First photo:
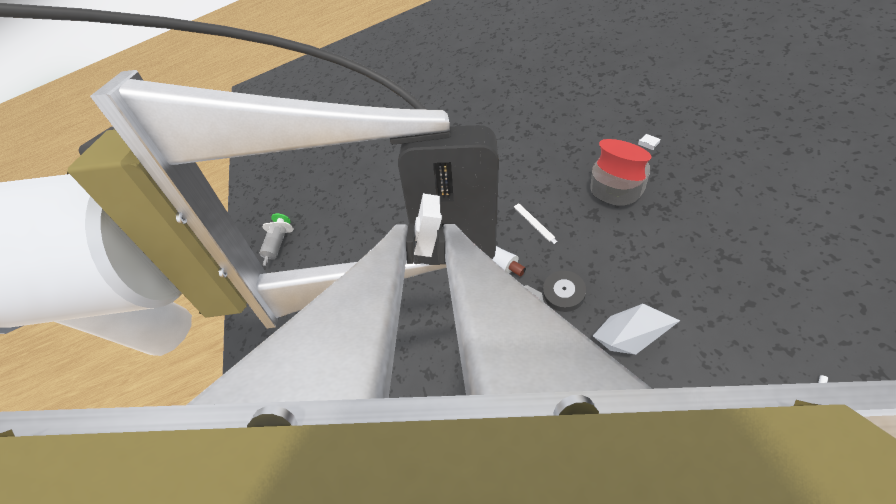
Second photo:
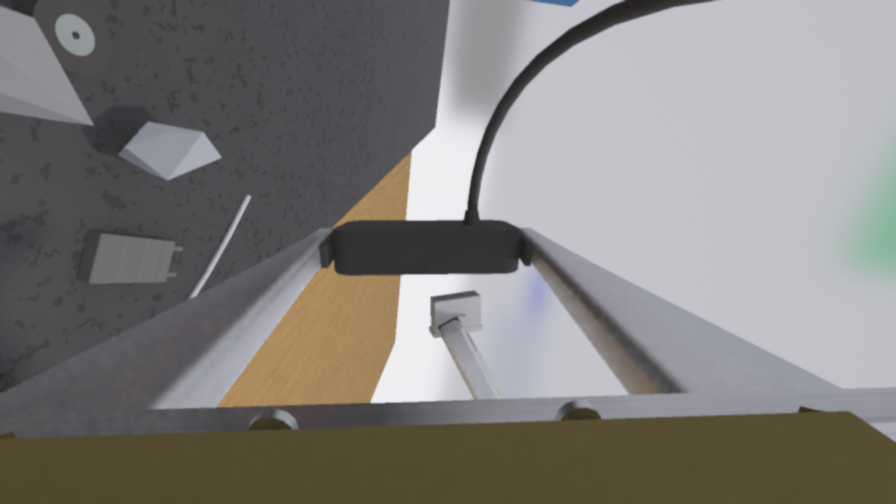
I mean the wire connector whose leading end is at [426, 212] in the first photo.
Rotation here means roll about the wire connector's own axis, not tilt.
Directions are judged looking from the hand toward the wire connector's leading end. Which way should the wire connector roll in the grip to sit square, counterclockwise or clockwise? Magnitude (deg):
10.8° counterclockwise
